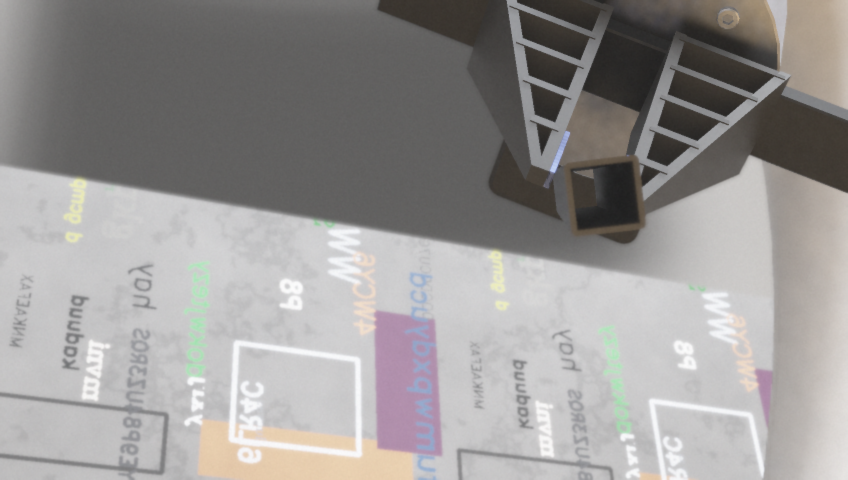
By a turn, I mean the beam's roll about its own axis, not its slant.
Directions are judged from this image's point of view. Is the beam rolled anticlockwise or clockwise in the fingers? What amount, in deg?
28.6 degrees anticlockwise
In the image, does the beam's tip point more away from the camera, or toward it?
toward
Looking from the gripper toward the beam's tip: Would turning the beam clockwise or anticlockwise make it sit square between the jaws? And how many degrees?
28.6 degrees anticlockwise
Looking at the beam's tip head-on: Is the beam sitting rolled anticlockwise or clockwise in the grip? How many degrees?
28.6 degrees anticlockwise
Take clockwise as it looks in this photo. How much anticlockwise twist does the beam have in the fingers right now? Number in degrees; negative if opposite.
28.6
